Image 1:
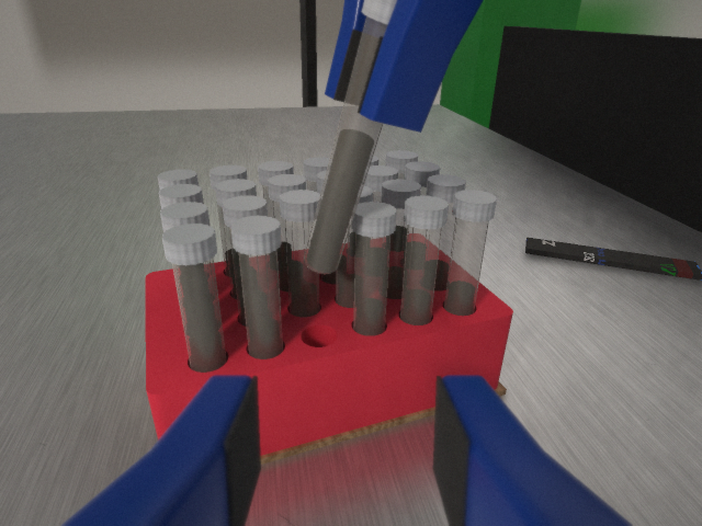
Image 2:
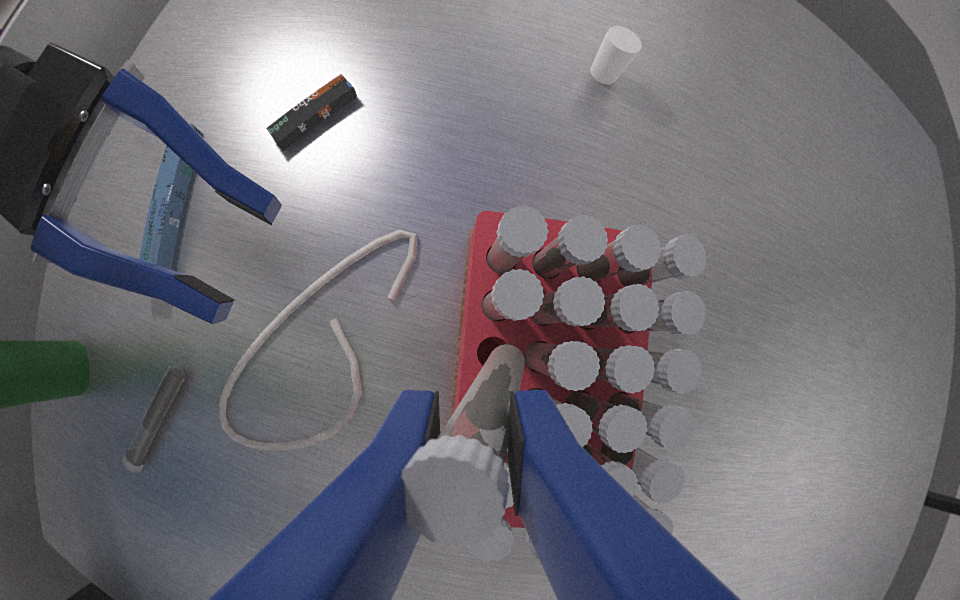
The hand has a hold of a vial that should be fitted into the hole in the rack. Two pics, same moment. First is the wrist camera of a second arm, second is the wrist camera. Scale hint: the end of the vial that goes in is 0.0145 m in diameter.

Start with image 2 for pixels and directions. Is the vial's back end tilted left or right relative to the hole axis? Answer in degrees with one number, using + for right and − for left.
-14

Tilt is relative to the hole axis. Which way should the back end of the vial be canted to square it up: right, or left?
It should be canted right.

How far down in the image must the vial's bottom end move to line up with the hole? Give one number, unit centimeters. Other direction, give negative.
-0.15

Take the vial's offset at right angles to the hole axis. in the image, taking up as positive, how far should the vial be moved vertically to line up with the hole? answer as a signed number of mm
+1.5 mm

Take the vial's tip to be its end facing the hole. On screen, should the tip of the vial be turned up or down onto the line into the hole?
down

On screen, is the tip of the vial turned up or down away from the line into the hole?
up

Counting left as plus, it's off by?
-1.3 mm

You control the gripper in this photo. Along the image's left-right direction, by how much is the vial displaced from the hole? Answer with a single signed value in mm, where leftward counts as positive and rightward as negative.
-1.3 mm

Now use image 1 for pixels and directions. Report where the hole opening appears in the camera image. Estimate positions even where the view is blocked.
(319, 335)

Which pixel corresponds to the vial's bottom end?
(320, 264)

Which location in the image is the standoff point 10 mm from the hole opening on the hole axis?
(319, 317)

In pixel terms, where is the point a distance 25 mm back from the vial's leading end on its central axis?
(335, 213)

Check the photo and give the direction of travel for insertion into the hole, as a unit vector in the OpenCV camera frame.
[-0.01, 0.88, 0.47]

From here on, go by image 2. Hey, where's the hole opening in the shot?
(493, 353)

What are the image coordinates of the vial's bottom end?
(506, 361)

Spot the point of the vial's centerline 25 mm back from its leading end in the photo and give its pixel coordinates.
(500, 378)

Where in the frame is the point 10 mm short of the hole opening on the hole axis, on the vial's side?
(495, 354)

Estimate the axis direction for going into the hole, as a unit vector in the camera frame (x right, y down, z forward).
[-0.07, 0.08, 0.99]

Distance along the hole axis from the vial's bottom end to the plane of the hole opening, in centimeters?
3.50 cm

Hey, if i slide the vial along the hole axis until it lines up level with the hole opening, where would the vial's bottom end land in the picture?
(495, 356)

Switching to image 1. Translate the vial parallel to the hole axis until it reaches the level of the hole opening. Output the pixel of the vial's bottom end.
(321, 333)
